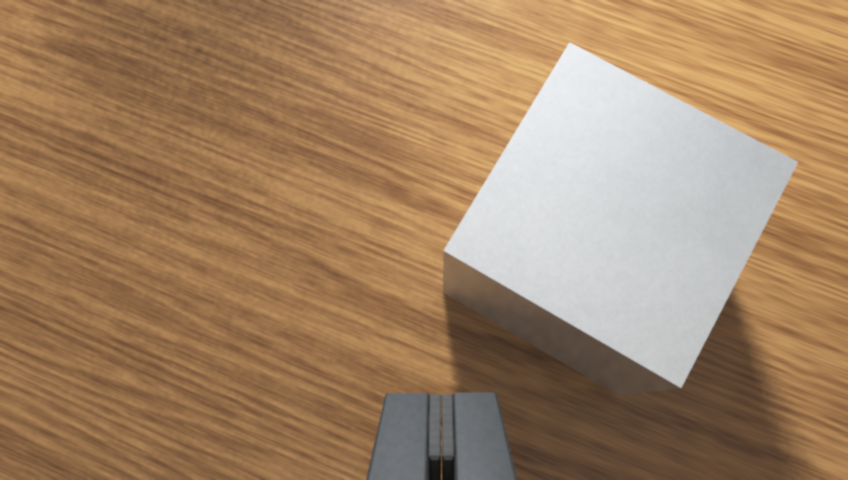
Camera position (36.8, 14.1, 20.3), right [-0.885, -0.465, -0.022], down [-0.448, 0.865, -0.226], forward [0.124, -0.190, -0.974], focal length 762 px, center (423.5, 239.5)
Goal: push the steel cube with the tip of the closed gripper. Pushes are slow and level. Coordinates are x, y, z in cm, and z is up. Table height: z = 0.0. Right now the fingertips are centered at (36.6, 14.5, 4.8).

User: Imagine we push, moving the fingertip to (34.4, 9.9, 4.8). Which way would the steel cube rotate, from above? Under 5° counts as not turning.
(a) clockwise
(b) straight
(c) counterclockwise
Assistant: c
